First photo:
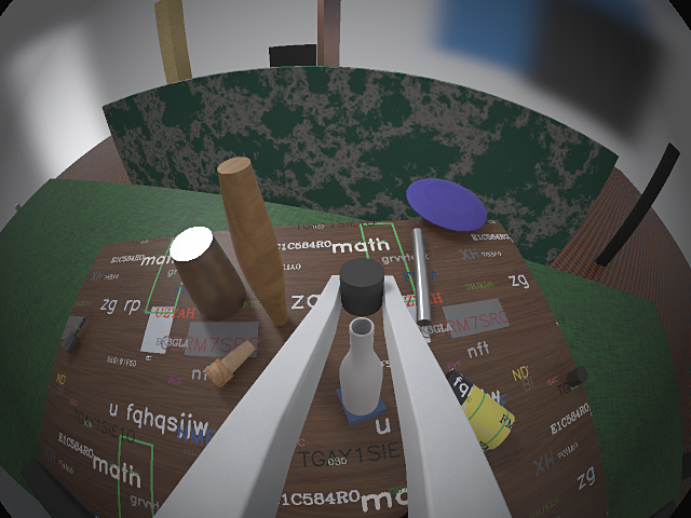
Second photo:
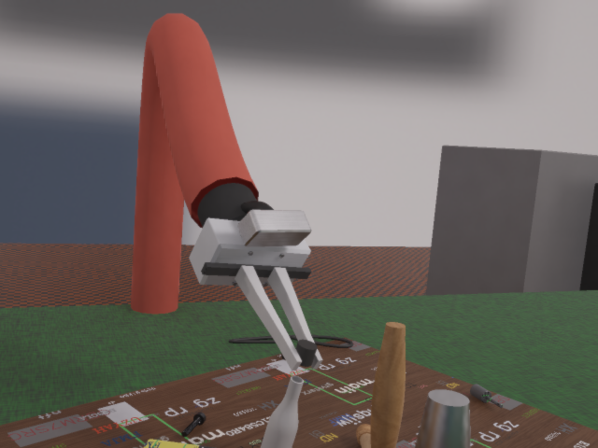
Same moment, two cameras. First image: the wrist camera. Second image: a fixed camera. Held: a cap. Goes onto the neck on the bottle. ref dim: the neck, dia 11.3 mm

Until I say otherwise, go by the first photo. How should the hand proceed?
It's lined up and straight, so guide it straight on.
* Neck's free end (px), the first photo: [361, 326]
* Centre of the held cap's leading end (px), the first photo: [361, 301]
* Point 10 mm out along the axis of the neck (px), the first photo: [361, 311]
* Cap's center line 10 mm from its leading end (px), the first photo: [361, 283]
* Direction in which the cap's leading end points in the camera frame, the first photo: [0.05, 0.80, 0.60]
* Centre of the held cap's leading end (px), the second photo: [302, 361]
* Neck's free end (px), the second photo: [297, 379]
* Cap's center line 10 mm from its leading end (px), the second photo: [305, 350]
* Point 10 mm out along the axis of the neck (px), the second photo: [300, 369]
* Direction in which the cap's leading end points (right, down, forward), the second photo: [-0.27, 0.93, 0.24]
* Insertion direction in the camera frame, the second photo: [-0.27, 0.93, 0.24]
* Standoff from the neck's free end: 16.8 mm
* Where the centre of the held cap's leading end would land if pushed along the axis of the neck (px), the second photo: [296, 379]
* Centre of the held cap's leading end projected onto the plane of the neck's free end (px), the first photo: [361, 327]

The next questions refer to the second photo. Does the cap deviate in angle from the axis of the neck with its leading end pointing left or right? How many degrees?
0 degrees
